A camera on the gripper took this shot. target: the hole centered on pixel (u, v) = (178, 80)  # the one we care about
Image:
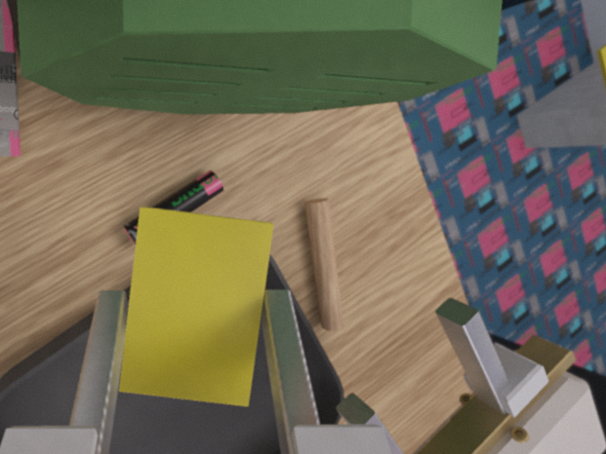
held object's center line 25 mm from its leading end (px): (195, 307)
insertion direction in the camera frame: [0.00, -0.99, -0.13]
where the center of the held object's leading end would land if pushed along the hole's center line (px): (207, 75)
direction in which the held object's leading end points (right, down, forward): [0.12, -0.99, -0.08]
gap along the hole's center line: 35.5 mm
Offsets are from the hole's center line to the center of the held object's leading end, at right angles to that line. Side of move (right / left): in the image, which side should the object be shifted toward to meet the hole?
Left
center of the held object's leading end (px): (207, 214)
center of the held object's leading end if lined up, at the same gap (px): (179, 212)
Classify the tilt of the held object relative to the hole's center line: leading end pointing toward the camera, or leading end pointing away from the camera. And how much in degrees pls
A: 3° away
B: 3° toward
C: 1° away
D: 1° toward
A
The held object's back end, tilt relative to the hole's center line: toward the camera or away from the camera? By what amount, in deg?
3° toward
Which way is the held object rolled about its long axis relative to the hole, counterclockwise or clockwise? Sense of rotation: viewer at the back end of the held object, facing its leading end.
counterclockwise
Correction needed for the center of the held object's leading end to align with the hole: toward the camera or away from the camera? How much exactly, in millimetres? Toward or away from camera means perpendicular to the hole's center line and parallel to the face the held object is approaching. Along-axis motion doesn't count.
7.5 mm away
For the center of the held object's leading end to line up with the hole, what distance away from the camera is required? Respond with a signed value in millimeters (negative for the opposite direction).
7.5
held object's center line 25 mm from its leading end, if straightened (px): (206, 306)
